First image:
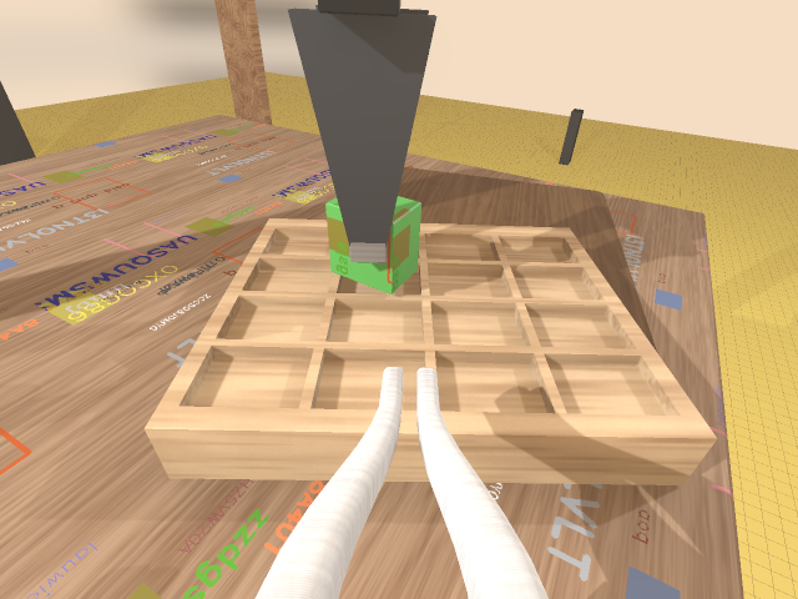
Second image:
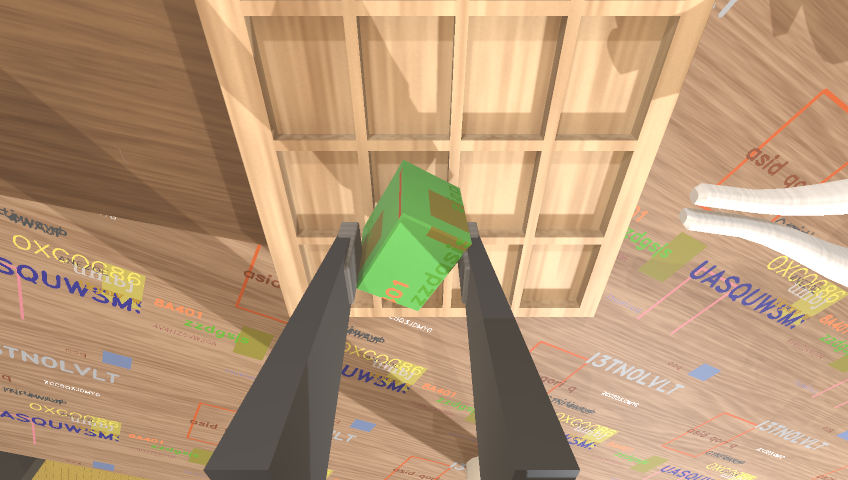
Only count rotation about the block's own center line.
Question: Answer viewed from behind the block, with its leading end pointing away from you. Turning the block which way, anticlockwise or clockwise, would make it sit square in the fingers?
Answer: anticlockwise
